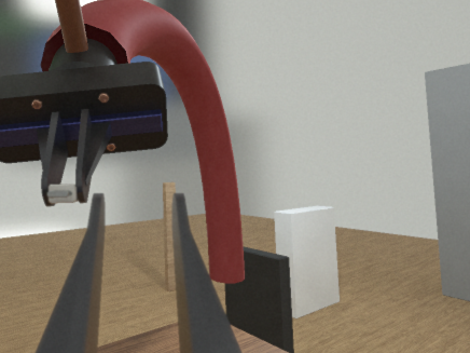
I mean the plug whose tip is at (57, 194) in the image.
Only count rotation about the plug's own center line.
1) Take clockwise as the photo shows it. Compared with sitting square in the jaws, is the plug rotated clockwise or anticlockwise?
clockwise
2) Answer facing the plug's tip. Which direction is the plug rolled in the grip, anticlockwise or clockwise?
clockwise
